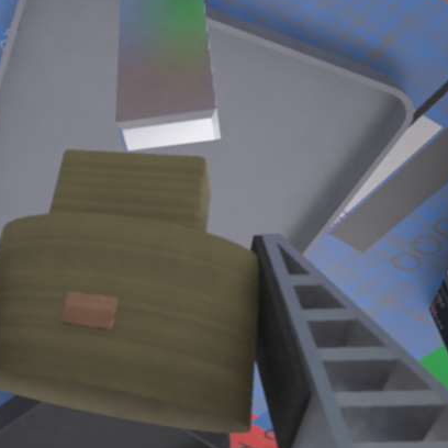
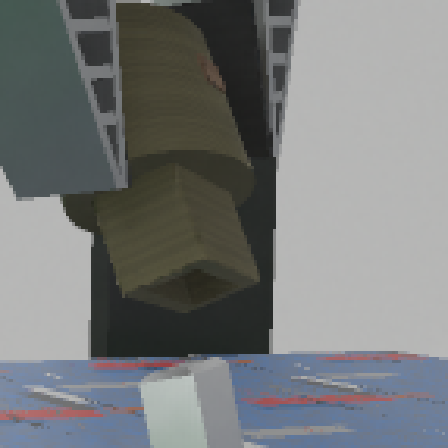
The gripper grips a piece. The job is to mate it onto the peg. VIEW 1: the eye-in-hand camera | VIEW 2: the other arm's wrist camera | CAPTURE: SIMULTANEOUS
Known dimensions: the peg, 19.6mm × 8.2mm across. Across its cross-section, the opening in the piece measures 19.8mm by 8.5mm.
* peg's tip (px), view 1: (168, 134)
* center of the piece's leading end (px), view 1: (138, 171)
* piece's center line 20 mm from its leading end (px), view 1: (119, 275)
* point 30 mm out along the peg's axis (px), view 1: (173, 265)
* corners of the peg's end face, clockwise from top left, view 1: (122, 130), (211, 118), (214, 139), (128, 150)
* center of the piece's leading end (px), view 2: (194, 288)
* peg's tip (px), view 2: (183, 365)
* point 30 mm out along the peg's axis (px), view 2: (143, 167)
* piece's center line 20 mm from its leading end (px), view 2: (154, 169)
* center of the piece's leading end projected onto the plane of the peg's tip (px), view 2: (208, 358)
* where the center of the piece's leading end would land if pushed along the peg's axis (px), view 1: (138, 129)

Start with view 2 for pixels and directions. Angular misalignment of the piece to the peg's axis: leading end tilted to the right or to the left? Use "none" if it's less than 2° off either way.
right

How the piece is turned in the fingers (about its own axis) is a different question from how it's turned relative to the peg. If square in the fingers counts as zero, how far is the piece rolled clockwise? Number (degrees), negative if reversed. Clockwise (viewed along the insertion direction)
-12

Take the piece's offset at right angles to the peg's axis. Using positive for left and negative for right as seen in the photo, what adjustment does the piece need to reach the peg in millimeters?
+3.9 mm

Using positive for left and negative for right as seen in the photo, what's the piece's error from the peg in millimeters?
-3.9 mm

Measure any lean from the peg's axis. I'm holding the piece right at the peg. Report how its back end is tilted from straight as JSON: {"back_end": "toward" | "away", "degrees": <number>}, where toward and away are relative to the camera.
{"back_end": "away", "degrees": 14}

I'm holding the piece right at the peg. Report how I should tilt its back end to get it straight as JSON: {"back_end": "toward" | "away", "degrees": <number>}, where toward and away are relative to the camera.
{"back_end": "toward", "degrees": 14}

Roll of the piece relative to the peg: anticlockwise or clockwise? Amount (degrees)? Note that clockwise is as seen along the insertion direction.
2° clockwise

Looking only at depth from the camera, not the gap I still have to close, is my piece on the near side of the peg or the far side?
It's on the far side.

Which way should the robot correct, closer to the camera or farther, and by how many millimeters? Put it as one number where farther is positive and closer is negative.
-4.5 mm

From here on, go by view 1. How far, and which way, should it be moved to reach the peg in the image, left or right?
5.8 mm right

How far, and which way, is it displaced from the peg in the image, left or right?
5.8 mm left
